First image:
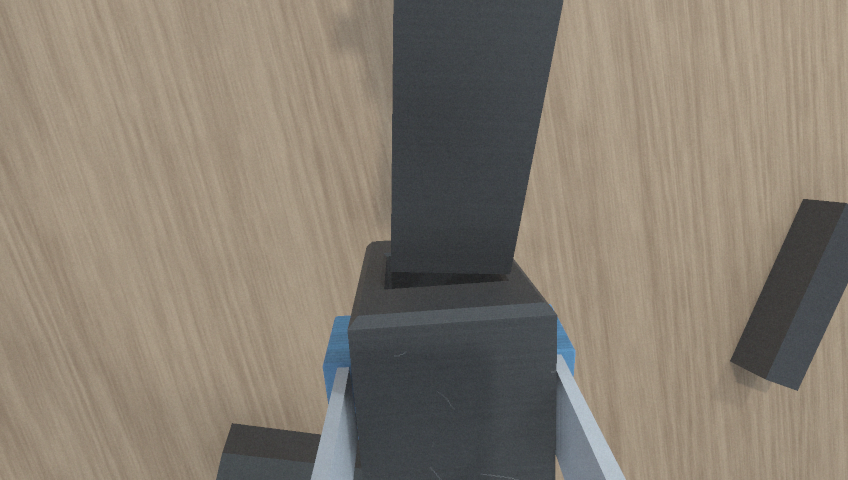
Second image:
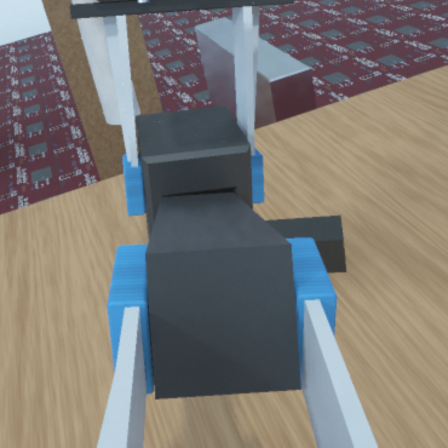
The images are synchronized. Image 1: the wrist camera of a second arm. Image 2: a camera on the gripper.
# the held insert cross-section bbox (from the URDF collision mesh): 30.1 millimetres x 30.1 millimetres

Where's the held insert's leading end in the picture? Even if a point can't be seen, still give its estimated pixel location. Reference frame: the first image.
(447, 237)
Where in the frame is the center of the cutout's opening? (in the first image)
(439, 265)
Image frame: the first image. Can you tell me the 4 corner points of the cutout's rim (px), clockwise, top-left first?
(386, 253), (484, 246), (504, 279), (383, 288)
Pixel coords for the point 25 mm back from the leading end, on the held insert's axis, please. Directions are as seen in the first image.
(454, 155)
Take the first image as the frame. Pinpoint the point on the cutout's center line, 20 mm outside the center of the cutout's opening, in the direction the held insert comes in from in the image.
(435, 195)
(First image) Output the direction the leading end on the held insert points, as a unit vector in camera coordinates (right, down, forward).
[-0.05, 0.81, 0.58]
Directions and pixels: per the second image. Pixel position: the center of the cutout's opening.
(202, 224)
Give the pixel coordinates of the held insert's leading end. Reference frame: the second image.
(199, 230)
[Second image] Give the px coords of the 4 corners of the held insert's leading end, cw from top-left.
(161, 197), (233, 192), (238, 263), (166, 268)
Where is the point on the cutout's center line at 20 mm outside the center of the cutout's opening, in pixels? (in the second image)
(210, 248)
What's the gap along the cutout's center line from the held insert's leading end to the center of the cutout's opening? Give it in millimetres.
8.5 mm
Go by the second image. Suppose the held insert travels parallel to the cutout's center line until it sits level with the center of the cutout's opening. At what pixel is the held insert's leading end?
(196, 220)
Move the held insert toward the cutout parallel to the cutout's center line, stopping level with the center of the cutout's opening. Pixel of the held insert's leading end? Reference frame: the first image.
(448, 267)
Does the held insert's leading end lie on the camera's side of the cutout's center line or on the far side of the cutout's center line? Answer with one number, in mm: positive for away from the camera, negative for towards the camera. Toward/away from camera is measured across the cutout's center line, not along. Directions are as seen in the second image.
-2.6
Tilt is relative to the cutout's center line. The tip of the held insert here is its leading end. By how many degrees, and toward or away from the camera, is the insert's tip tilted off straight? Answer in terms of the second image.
22 degrees, away from the camera.
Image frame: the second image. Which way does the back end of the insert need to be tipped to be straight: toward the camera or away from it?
The back end needs to be tipped away from the camera.
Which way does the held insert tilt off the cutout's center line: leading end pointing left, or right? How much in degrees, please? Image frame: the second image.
0 degrees
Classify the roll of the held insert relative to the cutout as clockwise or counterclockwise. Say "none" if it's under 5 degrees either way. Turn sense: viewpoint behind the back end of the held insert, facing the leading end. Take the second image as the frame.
none
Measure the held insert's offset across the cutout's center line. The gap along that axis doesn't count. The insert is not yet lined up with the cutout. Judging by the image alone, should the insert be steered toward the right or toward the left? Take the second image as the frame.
Toward the right
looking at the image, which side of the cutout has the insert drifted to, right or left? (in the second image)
left
